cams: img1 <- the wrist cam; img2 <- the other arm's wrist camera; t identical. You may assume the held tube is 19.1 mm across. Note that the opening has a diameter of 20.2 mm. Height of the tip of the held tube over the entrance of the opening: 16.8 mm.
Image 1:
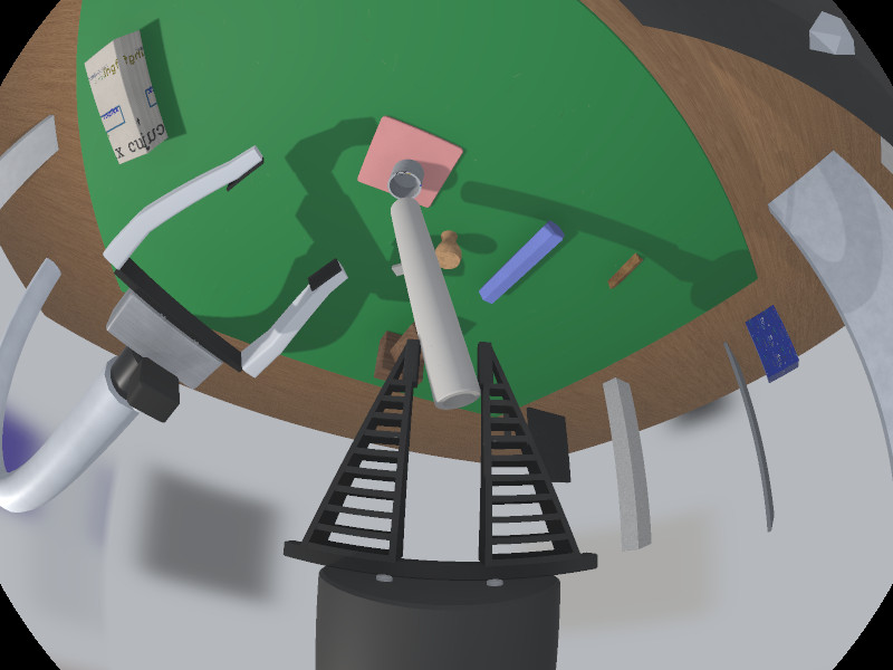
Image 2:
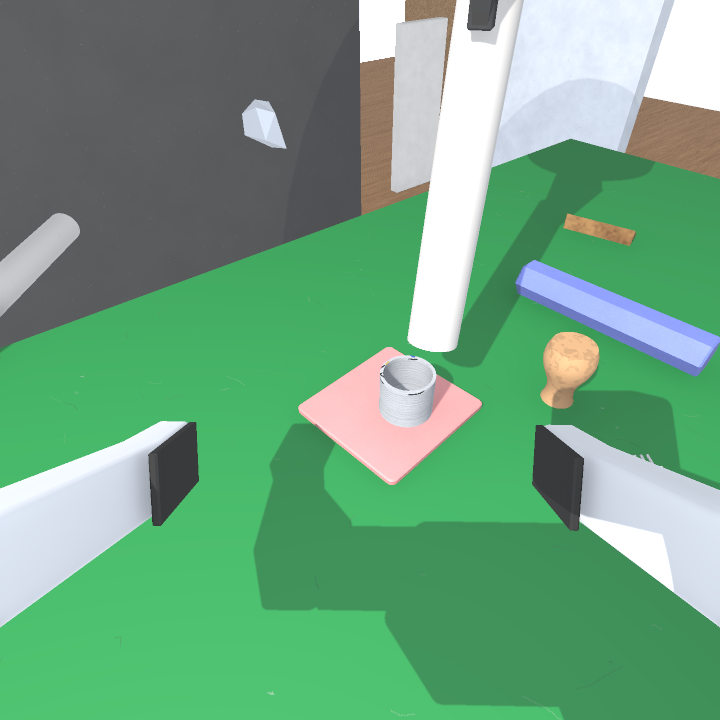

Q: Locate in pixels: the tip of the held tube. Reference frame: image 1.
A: (405, 209)
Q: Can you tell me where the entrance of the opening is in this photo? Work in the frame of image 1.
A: (404, 186)
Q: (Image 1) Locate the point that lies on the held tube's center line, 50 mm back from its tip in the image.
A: (419, 260)
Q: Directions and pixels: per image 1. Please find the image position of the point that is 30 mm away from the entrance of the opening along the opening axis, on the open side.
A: (397, 210)
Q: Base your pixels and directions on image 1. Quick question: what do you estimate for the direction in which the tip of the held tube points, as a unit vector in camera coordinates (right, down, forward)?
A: [-0.24, -0.82, 0.52]
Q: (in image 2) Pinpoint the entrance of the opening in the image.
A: (407, 373)
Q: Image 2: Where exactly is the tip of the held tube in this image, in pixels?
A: (432, 341)
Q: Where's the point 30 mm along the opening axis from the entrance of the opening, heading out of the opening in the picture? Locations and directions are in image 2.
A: (412, 313)
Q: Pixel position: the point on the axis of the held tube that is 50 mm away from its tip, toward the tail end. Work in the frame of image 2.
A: (454, 207)
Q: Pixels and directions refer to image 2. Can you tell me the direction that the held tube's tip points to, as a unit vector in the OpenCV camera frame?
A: [-0.09, 0.90, 0.43]
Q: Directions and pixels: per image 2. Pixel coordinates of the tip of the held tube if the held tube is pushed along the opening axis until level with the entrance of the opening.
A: (428, 373)
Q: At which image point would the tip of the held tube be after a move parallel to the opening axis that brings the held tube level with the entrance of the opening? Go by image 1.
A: (408, 196)
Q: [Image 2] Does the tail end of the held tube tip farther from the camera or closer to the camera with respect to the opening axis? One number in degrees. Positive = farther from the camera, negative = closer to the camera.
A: 16
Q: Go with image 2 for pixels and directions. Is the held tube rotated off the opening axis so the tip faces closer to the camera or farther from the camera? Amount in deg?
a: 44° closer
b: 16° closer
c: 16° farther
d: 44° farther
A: b
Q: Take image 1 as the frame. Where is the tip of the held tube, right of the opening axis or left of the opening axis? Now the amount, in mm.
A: Right, 4 mm
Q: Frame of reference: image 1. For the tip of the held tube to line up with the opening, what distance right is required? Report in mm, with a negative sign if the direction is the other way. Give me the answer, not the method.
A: -4
